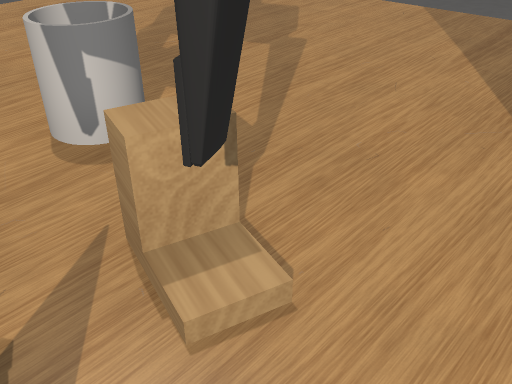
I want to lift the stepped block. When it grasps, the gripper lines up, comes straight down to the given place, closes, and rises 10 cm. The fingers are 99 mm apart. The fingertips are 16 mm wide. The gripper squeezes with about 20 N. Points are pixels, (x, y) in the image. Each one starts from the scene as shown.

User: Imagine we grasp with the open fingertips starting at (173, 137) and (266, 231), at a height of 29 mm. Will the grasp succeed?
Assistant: Yes

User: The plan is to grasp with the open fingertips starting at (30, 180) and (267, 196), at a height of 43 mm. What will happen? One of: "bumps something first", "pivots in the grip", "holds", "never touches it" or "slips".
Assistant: slips

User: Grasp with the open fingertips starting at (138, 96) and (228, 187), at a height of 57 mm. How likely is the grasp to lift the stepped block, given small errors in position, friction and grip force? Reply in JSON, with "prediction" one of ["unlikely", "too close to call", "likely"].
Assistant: {"prediction": "likely"}

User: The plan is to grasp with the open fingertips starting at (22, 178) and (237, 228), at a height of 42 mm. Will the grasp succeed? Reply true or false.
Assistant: false

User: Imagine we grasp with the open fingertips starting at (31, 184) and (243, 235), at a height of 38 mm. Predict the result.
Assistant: A finger catches its edge, and pushes it aside.
